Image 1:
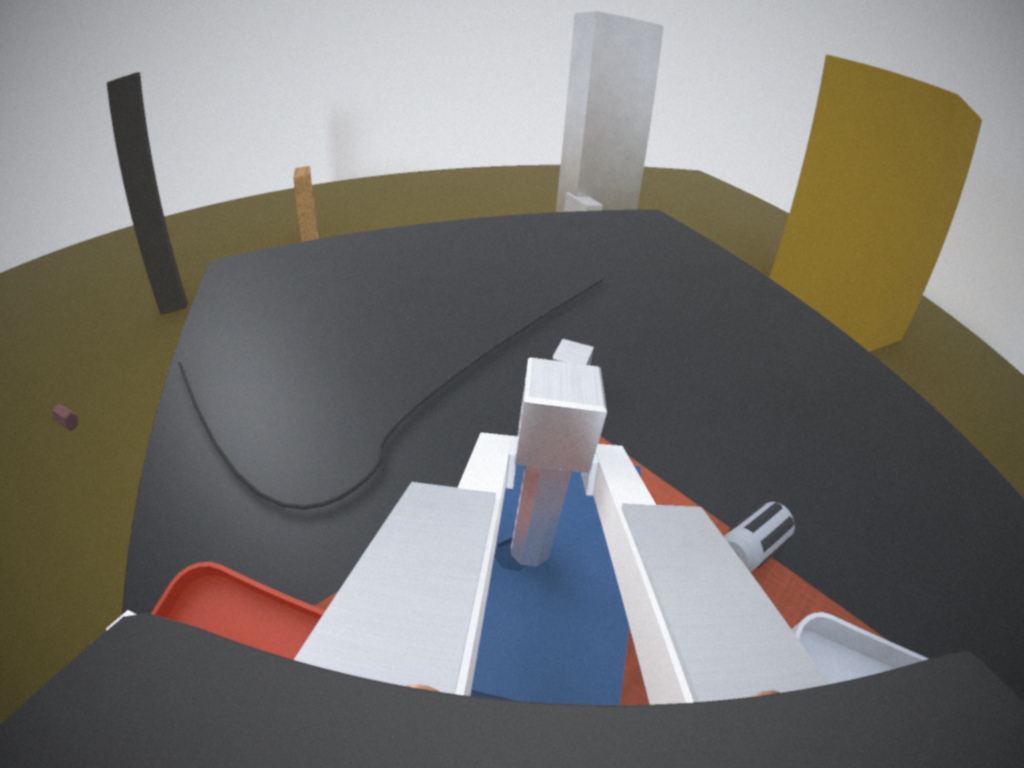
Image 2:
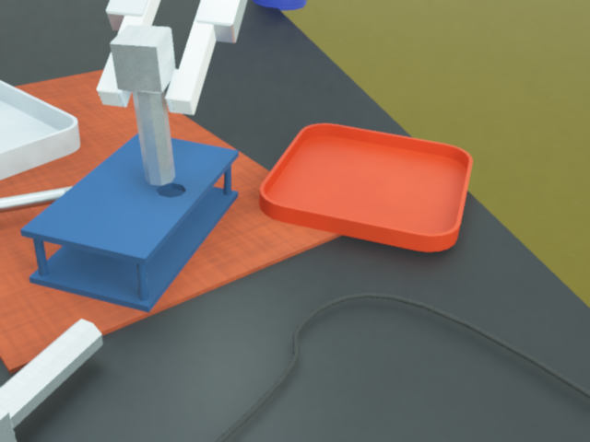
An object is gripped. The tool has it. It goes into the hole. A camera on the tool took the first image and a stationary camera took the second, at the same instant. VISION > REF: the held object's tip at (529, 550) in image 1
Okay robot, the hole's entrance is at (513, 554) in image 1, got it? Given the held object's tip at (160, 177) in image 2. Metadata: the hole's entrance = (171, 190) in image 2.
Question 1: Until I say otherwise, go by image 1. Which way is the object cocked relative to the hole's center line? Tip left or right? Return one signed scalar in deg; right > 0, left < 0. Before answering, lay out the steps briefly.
Tip at (529, 550)
50 mm back along its center line: (548, 465)
If it were straight, that would be at (542, 474)
The difference has a component of 5.5 px right
At about 2.93 px/mm, that's 5.5 / 2.93 = 1.9 mm
Its upper end leans asin(1.9 / 50) = 2° that way, so its tip points left
Final answer: -2
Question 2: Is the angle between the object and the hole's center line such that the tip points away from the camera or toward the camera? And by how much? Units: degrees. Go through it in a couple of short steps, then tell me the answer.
If it were straight, the object would be seen about 31° from end-on
It's seen about 37° from end-on
Its upper end leans 37 - 31 = 6° away from the camera, so its tip points toward the camera
Final answer: 6° toward
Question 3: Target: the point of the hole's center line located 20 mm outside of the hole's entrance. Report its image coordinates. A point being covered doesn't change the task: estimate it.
(516, 529)
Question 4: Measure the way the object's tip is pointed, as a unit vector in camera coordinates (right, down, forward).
[-0.11, 0.82, 0.56]
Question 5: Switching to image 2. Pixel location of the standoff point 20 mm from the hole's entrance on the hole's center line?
(169, 159)
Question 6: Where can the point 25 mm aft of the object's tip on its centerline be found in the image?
(155, 139)
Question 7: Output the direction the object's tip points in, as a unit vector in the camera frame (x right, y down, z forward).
[0.00, 0.80, 0.60]
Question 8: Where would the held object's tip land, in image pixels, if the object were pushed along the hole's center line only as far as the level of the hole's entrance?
(161, 187)
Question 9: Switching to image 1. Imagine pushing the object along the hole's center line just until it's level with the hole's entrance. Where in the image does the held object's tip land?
(528, 558)
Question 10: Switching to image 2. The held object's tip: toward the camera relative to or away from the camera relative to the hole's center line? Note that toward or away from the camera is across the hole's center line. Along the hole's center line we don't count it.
away
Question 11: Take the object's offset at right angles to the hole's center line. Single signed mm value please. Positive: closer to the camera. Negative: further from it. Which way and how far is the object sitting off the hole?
-3.3
